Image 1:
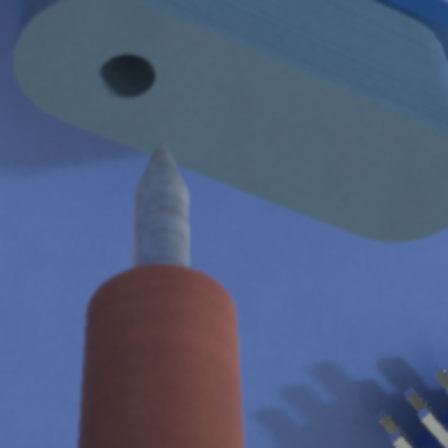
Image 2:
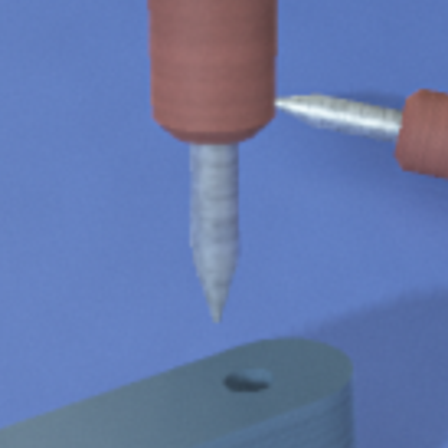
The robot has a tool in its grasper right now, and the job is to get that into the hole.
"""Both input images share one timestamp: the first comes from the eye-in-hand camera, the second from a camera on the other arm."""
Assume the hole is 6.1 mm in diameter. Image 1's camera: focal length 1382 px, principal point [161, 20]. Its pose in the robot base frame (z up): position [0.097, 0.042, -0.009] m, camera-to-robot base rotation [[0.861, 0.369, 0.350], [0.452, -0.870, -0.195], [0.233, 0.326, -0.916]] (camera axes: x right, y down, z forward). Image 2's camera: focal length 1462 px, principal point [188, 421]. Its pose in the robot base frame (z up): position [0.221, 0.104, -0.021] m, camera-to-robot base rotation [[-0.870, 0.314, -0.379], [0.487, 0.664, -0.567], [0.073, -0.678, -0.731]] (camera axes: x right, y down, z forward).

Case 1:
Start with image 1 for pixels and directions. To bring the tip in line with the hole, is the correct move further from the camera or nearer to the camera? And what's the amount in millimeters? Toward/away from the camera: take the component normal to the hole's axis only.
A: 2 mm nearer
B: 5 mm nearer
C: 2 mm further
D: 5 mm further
A
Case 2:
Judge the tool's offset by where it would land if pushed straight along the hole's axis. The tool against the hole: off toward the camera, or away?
away
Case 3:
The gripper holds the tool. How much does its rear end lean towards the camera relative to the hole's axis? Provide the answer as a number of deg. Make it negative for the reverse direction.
4
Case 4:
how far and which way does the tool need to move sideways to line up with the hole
3 mm left
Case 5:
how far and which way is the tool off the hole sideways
3 mm right
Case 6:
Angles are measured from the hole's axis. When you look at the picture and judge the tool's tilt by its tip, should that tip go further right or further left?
The tip should go further left.
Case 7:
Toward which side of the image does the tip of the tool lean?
Right
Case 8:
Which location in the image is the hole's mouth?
[127, 76]
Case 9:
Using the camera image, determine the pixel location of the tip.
[161, 143]
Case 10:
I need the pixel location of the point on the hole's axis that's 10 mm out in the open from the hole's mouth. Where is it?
[131, 140]
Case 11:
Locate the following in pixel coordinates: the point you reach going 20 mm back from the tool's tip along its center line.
[161, 285]
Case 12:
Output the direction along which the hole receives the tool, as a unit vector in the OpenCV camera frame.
[-0.06, -0.61, 0.79]
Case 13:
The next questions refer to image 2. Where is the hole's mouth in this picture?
[249, 380]
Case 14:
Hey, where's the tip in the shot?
[216, 321]
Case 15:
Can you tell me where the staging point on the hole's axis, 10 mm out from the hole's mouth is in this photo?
[242, 302]
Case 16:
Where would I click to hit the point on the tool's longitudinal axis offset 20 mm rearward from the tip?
[214, 150]
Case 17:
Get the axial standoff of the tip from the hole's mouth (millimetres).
9
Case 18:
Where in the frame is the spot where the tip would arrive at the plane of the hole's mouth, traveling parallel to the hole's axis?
[223, 389]
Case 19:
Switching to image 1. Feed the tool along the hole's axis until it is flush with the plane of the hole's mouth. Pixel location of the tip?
[156, 87]
